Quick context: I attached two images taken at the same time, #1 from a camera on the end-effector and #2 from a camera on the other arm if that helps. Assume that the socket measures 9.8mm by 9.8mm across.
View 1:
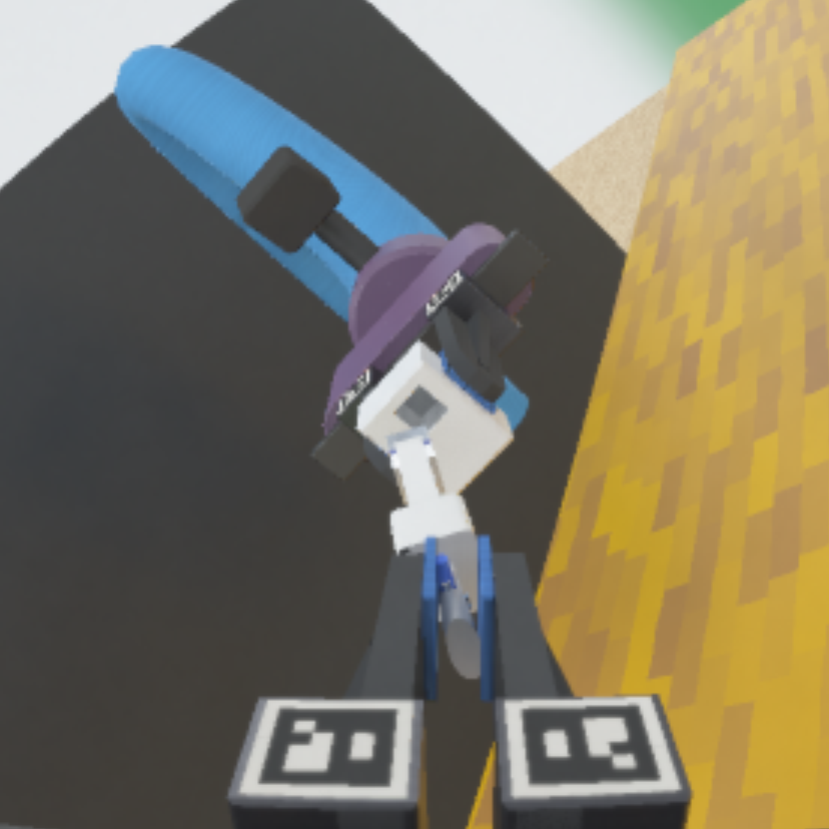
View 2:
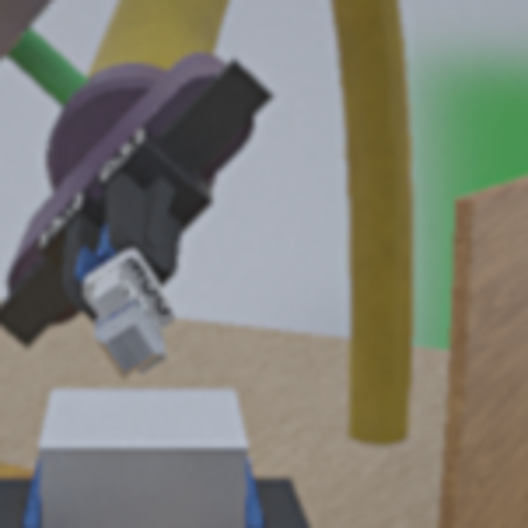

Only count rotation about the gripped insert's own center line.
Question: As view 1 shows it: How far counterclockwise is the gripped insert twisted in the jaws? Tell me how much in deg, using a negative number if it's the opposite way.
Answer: 13

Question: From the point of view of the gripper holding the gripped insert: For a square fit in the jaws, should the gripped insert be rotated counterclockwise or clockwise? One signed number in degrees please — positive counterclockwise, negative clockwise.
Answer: -13

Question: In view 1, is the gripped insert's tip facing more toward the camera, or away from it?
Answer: Away

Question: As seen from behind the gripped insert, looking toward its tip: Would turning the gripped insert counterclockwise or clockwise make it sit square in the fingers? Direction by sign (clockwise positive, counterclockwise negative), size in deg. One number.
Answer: 13

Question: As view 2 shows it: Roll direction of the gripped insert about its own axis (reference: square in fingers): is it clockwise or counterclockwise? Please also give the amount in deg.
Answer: Clockwise, 13°

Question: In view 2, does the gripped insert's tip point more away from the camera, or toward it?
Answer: Toward
